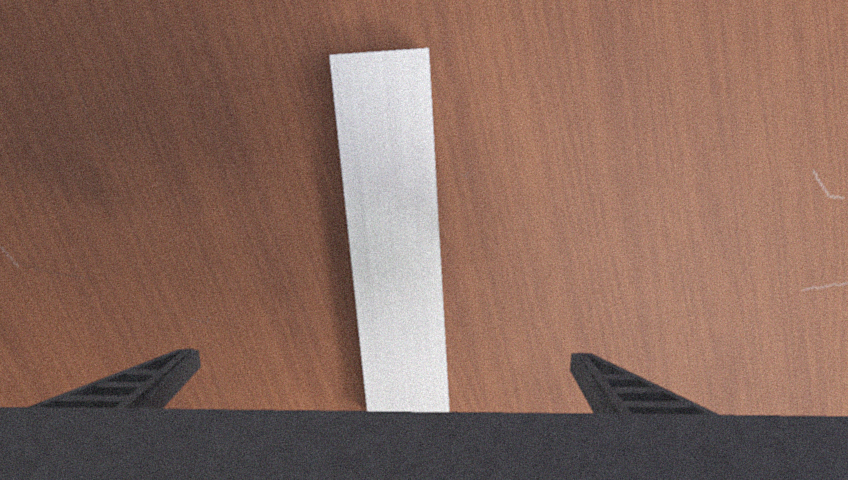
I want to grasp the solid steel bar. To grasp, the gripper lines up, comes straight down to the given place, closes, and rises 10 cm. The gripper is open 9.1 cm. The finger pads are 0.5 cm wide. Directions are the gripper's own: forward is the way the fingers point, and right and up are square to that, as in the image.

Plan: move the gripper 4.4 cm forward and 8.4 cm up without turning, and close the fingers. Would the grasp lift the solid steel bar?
No.

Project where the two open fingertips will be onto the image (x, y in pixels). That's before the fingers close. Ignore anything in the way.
(237, 23) and (548, 25)

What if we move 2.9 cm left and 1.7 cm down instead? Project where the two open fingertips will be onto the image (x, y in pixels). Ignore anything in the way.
(96, 417) and (451, 421)
